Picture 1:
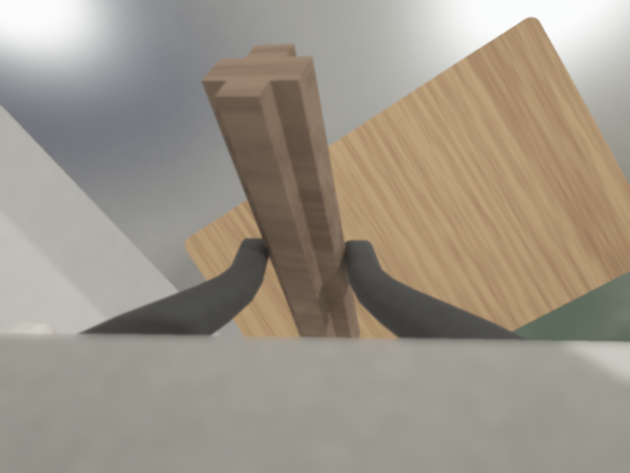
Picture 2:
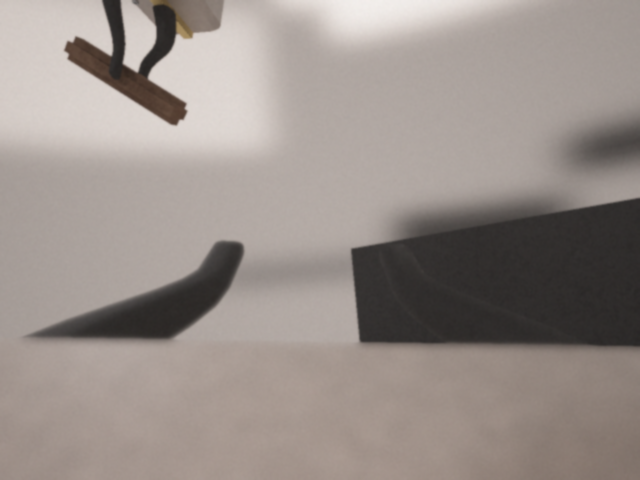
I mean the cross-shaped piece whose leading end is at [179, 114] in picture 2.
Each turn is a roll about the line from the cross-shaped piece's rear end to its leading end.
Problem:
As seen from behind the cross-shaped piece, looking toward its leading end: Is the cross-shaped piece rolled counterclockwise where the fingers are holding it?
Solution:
No
